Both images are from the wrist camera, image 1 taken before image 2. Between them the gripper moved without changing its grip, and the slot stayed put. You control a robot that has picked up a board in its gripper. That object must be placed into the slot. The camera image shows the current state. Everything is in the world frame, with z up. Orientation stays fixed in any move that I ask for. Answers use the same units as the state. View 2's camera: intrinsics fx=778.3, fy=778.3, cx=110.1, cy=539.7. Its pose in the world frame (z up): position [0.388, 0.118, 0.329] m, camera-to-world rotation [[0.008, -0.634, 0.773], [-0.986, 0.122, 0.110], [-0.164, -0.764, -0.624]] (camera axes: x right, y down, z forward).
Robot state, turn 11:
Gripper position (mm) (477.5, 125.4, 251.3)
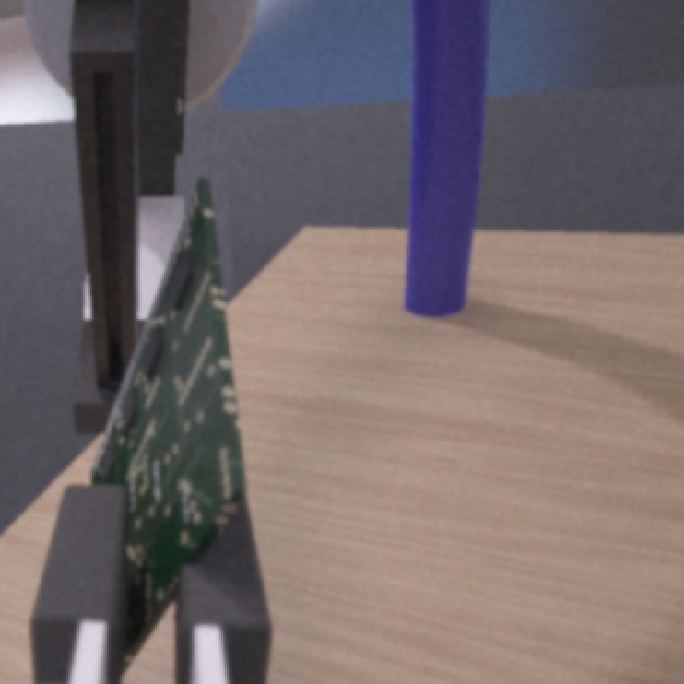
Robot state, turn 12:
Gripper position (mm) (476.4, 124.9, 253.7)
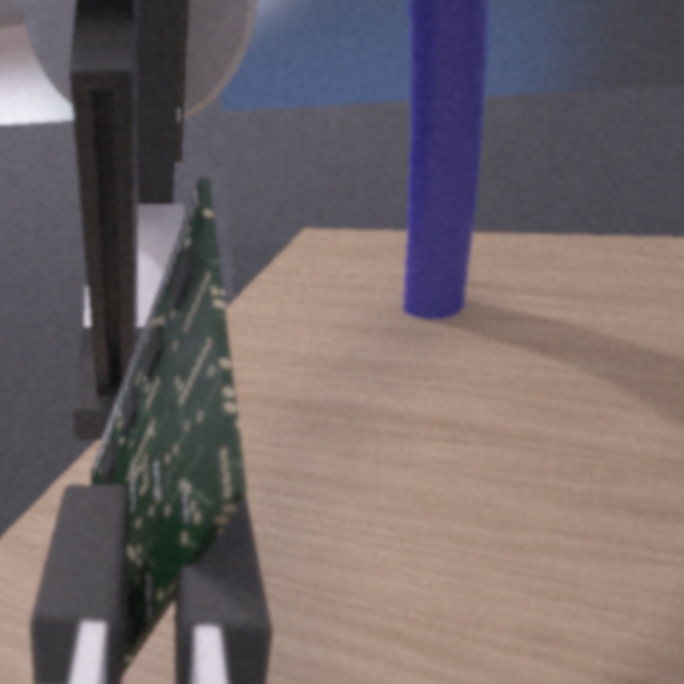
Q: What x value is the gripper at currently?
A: 476.4
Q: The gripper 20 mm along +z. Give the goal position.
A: (476.4, 124.9, 273.7)
